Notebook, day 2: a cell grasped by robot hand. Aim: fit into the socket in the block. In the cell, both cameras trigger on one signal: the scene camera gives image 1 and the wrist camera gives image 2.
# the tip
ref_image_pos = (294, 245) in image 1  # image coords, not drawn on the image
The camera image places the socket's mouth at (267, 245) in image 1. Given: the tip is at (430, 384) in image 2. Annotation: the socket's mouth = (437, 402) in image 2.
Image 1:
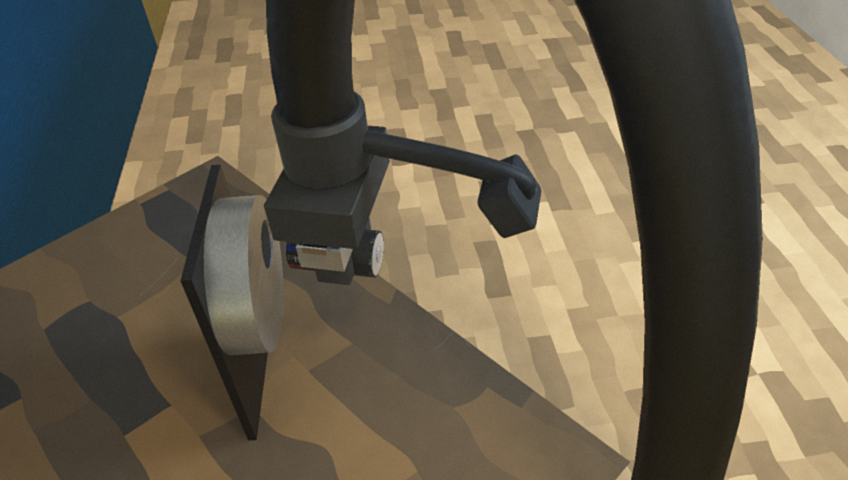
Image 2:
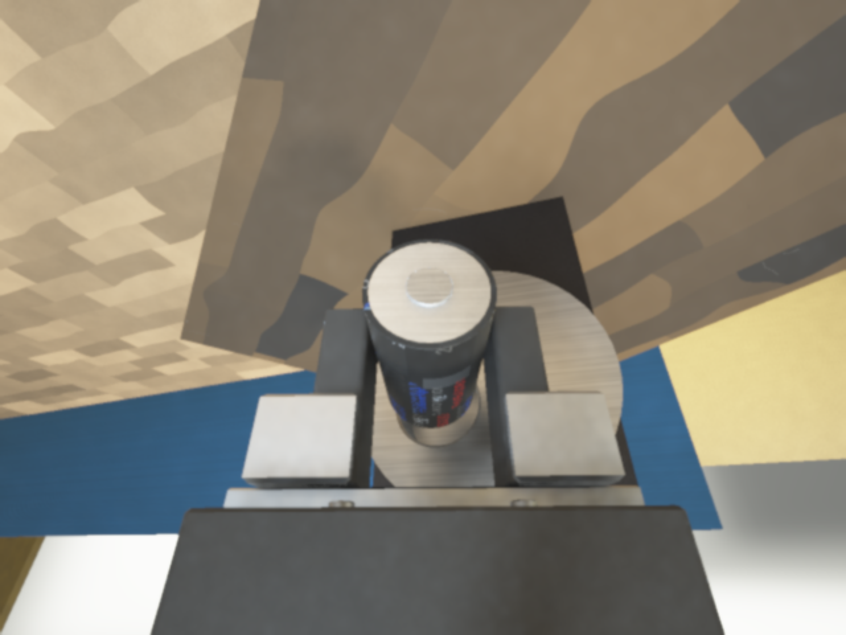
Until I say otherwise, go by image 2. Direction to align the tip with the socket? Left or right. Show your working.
Tip at (430, 384), socket at (437, 402)
Gap along the axis ≈ 19.6 mm
Pushed straight in, it lands at (442, 402)
Its miss has a component of 5.9 px right
Scale that way ≈ 2.34 px/mm
Offset = 5.9 / 2.34 = 2.5 mm
Answer: left
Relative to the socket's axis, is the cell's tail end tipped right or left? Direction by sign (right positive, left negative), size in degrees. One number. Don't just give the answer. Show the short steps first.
Tip at (430, 384)
50 mm back along its center line: (429, 313)
If it were straight, that would be at (382, 315)
The difference has a component of 45.9 px right
At about 3.57 px/mm, that's 45.9 / 3.57 = 12.9 mm
Its tail end leans asin(12.9 / 50) = 15° that way, so its tip points left
Answer: 15
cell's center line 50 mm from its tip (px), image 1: (362, 252)
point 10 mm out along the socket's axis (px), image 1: (281, 244)
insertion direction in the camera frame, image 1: [-1.00, 0.07, -0.02]
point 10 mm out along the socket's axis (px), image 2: (430, 394)
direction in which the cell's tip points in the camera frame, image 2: [0.02, 0.53, 0.85]
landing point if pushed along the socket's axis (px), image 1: (266, 247)
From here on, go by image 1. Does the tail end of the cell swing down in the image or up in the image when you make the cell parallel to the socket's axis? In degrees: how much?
up, 10°
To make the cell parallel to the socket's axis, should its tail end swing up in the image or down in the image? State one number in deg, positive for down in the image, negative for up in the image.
-10
